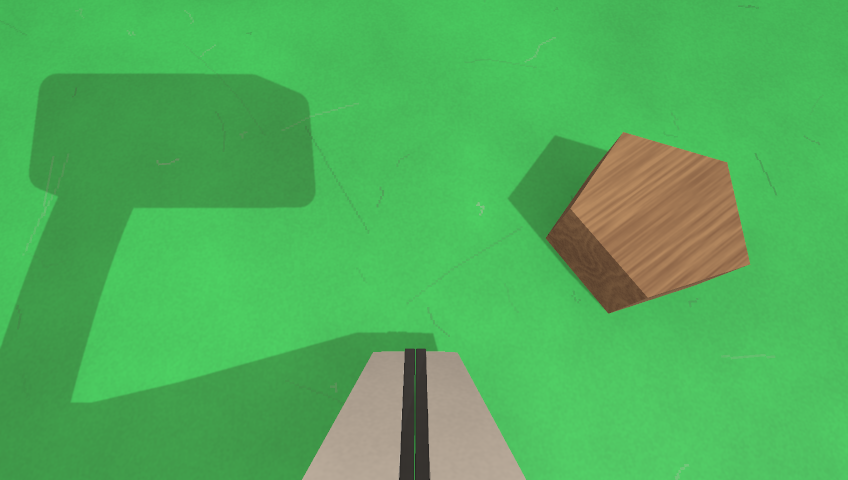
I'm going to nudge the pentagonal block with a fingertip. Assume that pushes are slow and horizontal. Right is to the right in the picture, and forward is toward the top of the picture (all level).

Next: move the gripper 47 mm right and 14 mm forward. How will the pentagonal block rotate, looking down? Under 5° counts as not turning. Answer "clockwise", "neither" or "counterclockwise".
counterclockwise

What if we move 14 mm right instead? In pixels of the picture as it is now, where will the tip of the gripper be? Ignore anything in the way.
(483, 369)

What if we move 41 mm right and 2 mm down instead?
(613, 370)
